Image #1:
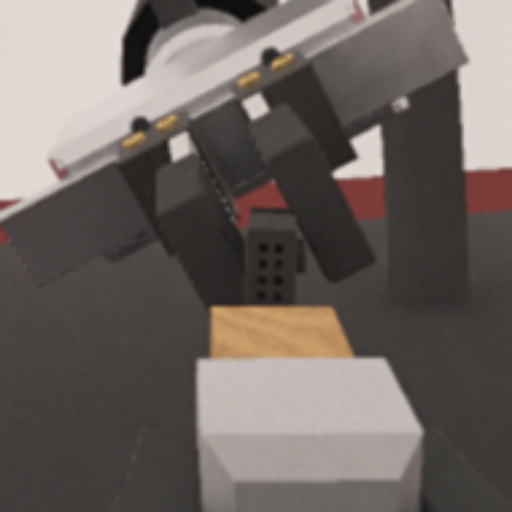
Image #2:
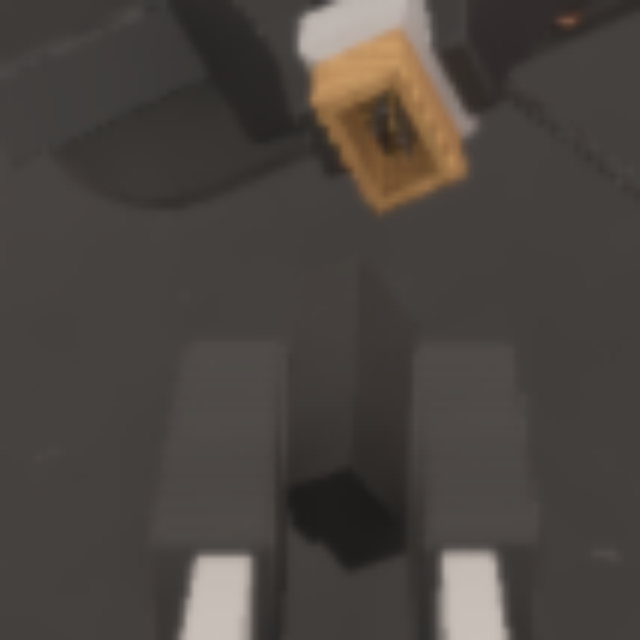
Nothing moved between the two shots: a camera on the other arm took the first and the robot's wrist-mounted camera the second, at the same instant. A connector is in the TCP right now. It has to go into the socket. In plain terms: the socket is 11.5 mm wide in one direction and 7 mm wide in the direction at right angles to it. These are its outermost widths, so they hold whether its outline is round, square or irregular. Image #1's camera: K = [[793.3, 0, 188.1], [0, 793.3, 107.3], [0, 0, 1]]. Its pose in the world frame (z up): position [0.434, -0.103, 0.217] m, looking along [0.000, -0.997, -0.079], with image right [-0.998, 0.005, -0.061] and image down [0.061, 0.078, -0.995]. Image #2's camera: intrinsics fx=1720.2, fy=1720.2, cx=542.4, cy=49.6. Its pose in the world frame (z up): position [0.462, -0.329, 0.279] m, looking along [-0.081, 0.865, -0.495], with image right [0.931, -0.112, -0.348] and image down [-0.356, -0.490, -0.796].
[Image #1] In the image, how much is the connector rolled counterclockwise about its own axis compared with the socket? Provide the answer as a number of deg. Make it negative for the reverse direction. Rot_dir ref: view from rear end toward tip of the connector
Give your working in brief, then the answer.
Across its tip, its midline runs from [244, 271] to [296, 274]
Matched to the socket, that would run from [244, 271] to [296, 273]
So it's rolled about 1° counterclockwise
So: 1
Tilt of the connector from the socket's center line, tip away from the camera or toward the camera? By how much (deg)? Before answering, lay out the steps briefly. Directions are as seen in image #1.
Tip at [270, 272]
20 mm back along its center line: [272, 251]
If it were straight, that would be at [255, 222]
The difference has a component of 31.0 px away from the camera
At about 6.34 px/mm, that's 31.0 / 6.34 = 4.9 mm
Its rear end leans asin(4.9 / 20) = 14° that way, so its tip points toward the camera
So: 14° toward
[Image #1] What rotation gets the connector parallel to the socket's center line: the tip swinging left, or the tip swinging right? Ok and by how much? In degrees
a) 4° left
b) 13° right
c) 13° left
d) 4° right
d
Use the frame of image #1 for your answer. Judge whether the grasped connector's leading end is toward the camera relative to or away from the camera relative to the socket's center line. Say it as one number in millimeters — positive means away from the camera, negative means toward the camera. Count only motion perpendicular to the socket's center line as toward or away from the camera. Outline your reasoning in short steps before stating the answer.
Image #1: tip at [270, 272], socket at [269, 383]
Image #2: tip at [358, 299], socket at [388, 143]
Let g be the gap along the axis, d the offset away from image #1's camera, and s the offset to the right in image #1
s ≈ 3.0 mm
In image #1 it looks 12.8 mm out along the axis: 0.5 g - 0.87 d + 0.03 s = 12.8
In image #2 it looks 14.5 mm out along the axis: 0.46 g + 0.87 d + 0.19 s = 14.5
Solving: g = 27.8 mm, d = 1.3 mm
So: 1.3
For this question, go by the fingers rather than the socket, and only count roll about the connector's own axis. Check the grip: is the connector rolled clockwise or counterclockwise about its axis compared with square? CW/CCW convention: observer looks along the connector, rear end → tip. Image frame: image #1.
counterclockwise
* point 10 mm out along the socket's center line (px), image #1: [258, 333]
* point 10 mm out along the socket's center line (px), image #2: [388, 188]
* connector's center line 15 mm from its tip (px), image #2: [352, 428]
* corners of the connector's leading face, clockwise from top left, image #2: [298, 274], [360, 250], [417, 323], [356, 345]
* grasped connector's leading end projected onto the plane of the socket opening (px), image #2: [363, 158]
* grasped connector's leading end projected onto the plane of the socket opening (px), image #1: [304, 388]
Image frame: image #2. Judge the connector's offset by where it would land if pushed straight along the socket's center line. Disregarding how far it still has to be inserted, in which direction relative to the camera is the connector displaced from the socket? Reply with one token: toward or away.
away
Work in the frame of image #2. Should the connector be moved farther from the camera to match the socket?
No
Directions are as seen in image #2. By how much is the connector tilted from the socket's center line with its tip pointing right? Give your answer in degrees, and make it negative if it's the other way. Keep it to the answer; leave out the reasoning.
1
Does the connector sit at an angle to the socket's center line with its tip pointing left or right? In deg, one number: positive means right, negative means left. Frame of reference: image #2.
1
